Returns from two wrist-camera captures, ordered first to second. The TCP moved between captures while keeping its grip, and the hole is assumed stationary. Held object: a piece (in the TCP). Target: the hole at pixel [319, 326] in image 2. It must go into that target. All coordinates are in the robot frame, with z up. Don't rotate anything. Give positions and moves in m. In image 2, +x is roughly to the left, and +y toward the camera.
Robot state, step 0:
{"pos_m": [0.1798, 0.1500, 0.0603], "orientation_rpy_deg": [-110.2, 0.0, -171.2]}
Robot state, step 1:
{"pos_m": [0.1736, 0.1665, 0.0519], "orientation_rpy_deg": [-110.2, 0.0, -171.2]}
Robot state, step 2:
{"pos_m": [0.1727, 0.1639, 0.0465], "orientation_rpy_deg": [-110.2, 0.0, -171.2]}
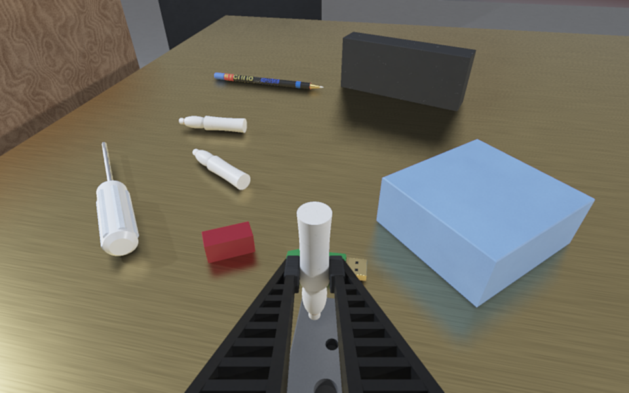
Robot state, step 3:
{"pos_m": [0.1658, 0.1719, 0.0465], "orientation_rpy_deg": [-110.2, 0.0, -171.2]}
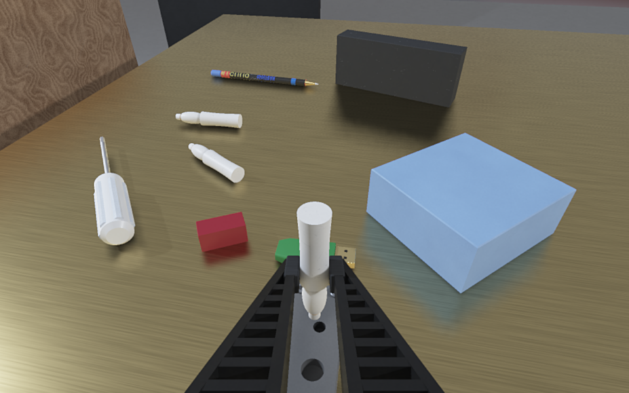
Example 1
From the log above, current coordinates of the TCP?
[0.1658, 0.1719, 0.0465]

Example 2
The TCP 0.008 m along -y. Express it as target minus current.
[0.0000, -0.0080, 0.0000]

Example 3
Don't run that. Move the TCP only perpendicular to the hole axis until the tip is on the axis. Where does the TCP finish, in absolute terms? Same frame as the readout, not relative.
[0.1637, 0.1701, 0.0465]
